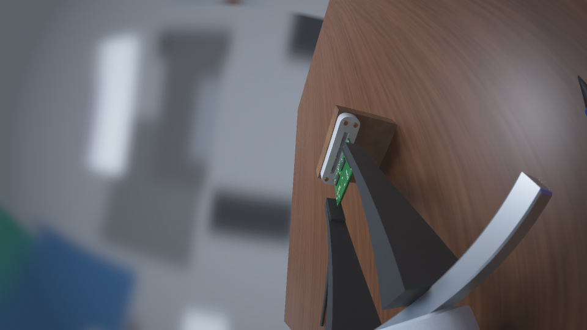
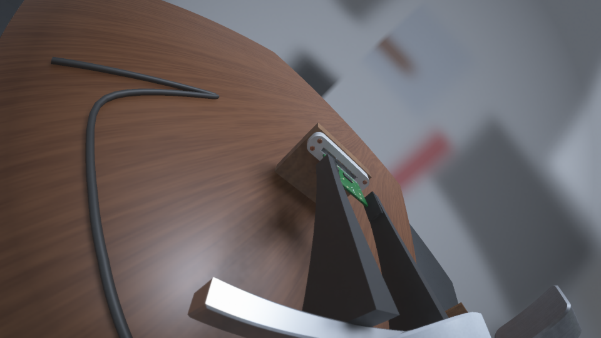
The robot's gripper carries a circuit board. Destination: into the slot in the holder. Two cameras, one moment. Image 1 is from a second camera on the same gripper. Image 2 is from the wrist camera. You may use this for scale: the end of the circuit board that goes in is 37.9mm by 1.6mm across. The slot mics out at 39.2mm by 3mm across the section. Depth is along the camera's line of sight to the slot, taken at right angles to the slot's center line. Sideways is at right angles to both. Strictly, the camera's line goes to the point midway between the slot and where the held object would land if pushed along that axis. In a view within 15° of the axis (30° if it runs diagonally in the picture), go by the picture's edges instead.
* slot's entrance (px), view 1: [339, 154]
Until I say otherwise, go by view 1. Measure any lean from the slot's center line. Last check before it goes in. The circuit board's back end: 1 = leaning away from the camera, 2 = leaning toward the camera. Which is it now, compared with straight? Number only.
2
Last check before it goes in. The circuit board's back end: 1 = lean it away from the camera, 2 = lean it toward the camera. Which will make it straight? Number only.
1
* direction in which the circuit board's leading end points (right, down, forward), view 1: [0.07, -0.54, 0.84]
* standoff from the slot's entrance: 7.3 mm
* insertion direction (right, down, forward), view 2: [0.07, -0.49, 0.87]
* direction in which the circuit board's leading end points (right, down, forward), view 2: [0.01, -0.42, 0.91]
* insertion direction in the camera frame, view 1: [-0.02, -0.55, 0.83]
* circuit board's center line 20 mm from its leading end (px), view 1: [344, 173]
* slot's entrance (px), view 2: [339, 164]
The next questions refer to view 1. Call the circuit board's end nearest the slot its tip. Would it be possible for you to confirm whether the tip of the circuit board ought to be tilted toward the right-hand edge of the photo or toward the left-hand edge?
It ought to be tilted toward the left-hand edge.
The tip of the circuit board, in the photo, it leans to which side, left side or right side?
right
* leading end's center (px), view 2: [340, 169]
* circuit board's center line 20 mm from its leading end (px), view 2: [345, 181]
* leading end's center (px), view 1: [341, 159]
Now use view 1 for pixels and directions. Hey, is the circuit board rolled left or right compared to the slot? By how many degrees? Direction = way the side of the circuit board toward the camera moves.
1° left
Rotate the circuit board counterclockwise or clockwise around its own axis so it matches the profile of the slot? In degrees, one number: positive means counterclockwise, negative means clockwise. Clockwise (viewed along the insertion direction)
-1
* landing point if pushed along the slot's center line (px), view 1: [339, 154]
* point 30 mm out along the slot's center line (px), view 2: [343, 185]
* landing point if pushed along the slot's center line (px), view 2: [339, 164]
